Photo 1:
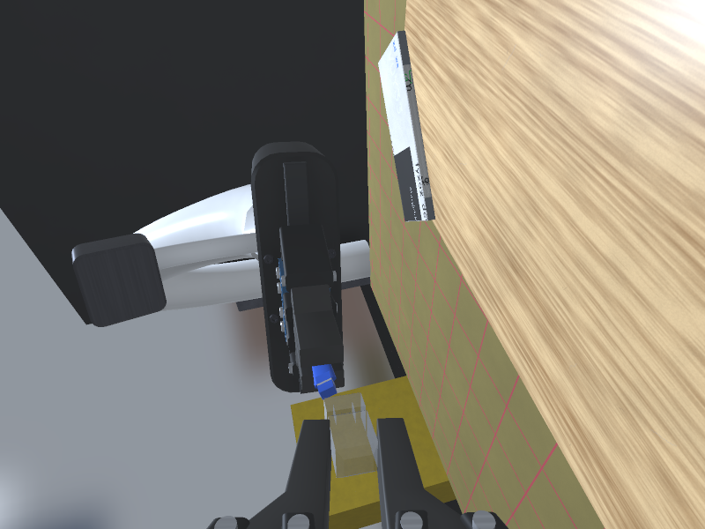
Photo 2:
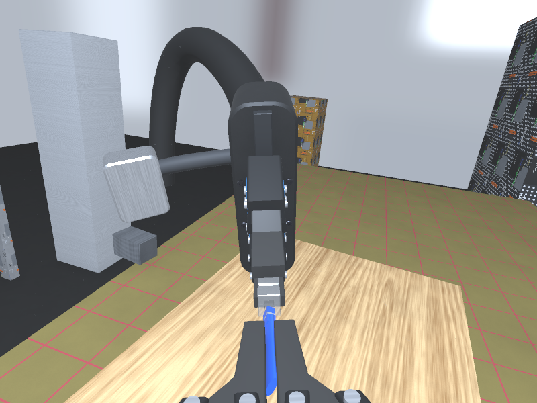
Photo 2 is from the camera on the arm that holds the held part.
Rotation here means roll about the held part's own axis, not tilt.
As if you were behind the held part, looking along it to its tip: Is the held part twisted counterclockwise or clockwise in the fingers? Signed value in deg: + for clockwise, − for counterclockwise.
21
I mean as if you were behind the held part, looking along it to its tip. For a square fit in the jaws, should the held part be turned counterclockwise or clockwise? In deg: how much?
21° counterclockwise
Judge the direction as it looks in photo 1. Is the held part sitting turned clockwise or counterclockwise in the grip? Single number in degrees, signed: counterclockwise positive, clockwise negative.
21
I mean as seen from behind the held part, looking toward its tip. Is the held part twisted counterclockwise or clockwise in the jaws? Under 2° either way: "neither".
clockwise
